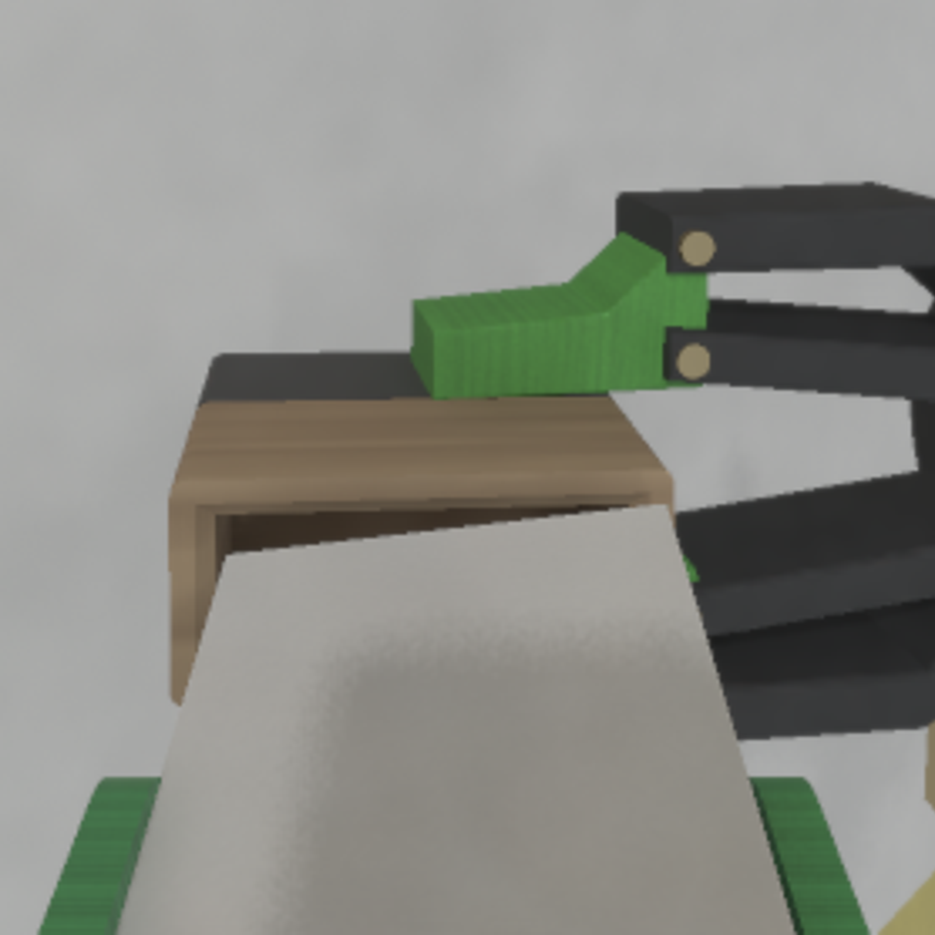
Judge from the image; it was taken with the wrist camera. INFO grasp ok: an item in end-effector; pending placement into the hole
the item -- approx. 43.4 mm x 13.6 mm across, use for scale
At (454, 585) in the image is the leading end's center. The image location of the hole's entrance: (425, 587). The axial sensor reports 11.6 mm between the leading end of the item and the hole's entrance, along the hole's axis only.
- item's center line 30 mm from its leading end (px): (454, 829)
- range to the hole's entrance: 14.4 cm
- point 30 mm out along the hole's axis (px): (455, 748)
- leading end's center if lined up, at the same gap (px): (435, 640)
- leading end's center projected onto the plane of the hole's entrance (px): (442, 537)
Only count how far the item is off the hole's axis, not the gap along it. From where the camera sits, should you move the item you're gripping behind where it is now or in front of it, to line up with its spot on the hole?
Behind
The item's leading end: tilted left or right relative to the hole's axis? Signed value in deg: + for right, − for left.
8
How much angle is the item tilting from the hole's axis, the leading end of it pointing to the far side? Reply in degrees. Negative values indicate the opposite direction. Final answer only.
-9
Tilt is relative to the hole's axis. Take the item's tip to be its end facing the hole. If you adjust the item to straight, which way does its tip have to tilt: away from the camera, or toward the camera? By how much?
Away from the camera, 9 degrees
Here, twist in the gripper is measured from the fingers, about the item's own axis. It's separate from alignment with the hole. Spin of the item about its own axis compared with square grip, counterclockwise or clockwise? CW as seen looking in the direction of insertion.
counterclockwise
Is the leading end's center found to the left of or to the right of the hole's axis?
right
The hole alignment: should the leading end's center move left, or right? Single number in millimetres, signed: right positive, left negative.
-2.9
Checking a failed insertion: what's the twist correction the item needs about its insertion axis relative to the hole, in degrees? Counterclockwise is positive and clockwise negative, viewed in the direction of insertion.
-9°
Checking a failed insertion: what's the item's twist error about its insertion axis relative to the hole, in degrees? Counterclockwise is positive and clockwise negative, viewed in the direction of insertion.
9°
